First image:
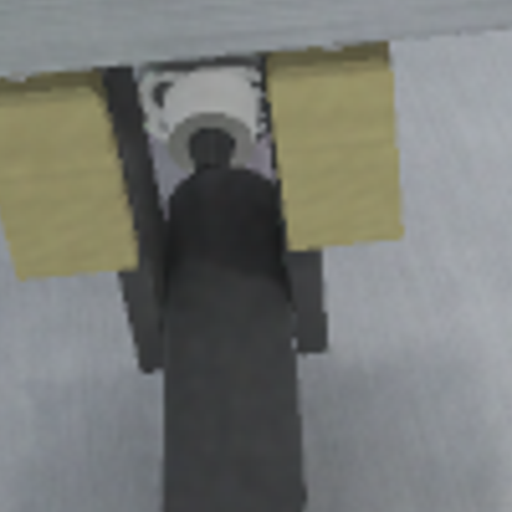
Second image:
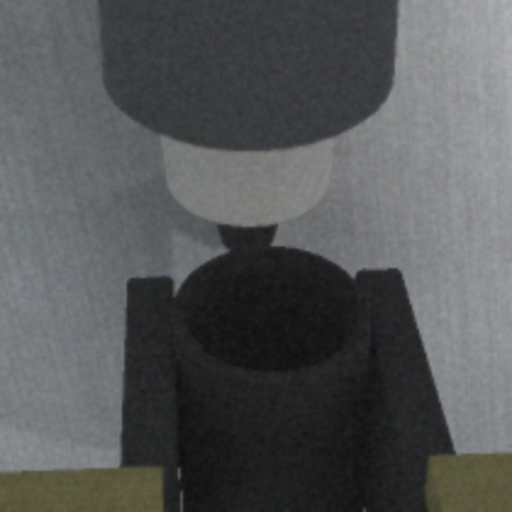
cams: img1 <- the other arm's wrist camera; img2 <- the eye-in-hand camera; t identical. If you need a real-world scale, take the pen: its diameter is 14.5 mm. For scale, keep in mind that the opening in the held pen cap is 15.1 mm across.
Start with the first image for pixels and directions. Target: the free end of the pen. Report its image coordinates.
(211, 173)

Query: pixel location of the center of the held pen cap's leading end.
(226, 209)

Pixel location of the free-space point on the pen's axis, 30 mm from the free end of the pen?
(211, 327)

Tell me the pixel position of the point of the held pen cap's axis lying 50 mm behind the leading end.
(234, 492)

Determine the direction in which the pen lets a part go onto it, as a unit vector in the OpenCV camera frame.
[-0.15, -0.62, 0.77]

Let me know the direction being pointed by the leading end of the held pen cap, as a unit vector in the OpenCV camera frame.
[-0.16, -0.60, 0.79]

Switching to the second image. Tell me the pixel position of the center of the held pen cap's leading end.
(270, 306)

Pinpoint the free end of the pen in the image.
(247, 237)

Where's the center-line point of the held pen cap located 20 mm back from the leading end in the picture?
(272, 481)

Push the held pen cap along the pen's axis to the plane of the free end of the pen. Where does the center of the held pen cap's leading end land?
(271, 234)

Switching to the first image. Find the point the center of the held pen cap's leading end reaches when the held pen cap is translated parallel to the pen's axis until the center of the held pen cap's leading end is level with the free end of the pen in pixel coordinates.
(225, 173)

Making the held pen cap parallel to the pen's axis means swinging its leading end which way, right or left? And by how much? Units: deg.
Right, 1 degree

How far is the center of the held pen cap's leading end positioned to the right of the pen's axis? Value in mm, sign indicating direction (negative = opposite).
2.0

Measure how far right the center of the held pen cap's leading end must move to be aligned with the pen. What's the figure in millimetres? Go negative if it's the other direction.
-2.0

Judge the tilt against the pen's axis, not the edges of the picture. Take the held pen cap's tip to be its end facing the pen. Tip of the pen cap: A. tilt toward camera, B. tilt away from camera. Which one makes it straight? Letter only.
A

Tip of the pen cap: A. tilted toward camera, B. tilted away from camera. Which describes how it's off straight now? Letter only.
B
